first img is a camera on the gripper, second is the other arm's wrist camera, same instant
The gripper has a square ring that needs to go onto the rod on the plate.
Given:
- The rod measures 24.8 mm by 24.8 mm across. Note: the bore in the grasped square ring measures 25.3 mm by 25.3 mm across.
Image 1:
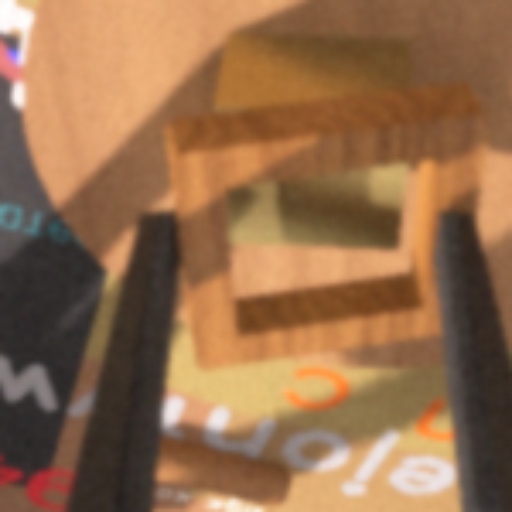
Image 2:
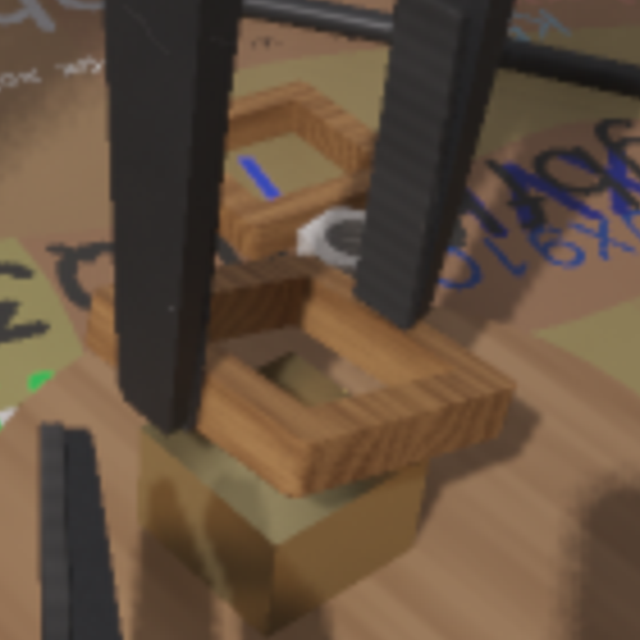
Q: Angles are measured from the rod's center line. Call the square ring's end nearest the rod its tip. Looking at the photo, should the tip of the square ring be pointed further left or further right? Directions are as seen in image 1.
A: It should be pointed further right.
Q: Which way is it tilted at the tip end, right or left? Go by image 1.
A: left
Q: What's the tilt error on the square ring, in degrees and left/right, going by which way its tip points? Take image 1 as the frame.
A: 14.7° left
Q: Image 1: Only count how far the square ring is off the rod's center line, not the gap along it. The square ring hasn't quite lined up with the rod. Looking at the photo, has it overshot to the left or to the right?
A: It has overshot to the right.
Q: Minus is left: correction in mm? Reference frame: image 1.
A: -1 mm
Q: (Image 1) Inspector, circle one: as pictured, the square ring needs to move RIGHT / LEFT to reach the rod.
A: Left
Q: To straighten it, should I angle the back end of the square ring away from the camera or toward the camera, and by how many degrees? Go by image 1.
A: Away from the camera, 3.9 degrees
